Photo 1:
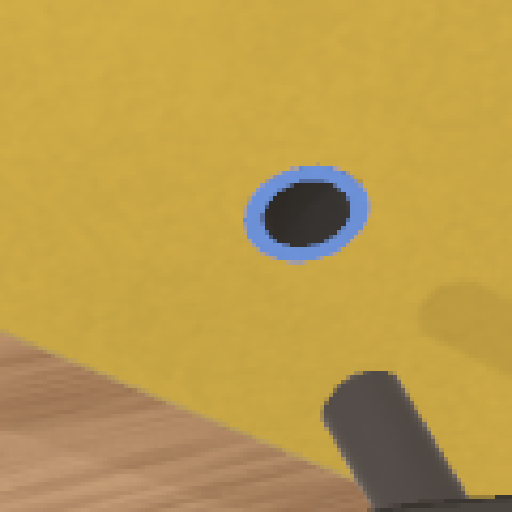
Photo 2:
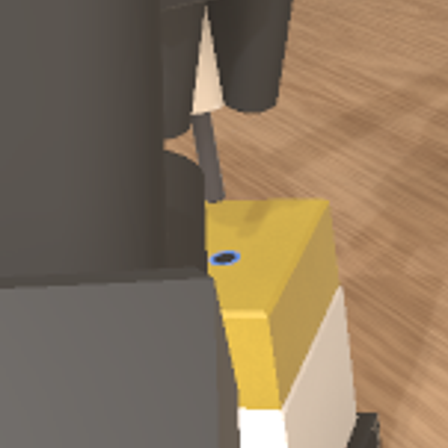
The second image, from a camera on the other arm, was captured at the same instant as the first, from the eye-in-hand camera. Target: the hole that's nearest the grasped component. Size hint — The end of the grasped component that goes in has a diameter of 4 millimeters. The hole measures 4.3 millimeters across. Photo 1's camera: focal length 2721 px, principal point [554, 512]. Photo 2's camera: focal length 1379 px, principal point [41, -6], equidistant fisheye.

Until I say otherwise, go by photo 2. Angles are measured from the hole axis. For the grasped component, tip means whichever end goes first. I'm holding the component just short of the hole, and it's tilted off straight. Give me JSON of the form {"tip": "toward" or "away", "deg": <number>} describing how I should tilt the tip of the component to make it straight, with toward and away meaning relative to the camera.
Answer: {"tip": "away", "deg": 12}

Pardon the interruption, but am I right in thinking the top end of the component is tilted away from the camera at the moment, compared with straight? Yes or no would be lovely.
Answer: Yes
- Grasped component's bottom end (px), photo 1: [357, 393]
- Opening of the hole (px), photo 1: [306, 214]
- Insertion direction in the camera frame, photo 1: [-0.25, -0.73, 0.64]
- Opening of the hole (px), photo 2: [224, 258]
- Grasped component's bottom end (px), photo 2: [215, 201]
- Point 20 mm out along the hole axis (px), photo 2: [210, 165]
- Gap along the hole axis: 12.4 mm
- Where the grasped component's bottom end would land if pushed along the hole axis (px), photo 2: [224, 258]
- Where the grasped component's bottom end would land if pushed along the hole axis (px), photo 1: [305, 213]
